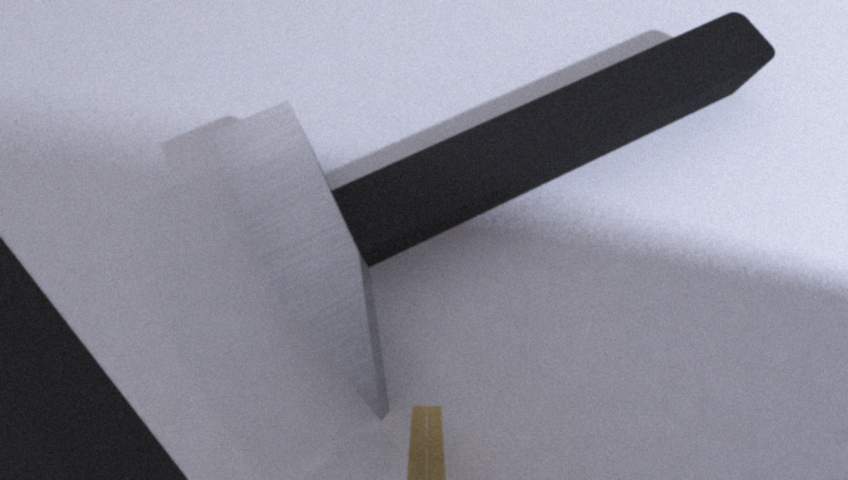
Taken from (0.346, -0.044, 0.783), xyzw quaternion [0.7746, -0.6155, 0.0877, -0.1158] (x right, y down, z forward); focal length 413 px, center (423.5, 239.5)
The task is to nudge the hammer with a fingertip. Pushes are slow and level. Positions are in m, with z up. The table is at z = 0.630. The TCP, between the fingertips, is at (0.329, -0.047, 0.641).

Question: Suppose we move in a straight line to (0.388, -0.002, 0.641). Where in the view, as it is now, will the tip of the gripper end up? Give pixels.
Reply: (342, 220)

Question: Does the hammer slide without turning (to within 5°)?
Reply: Yes
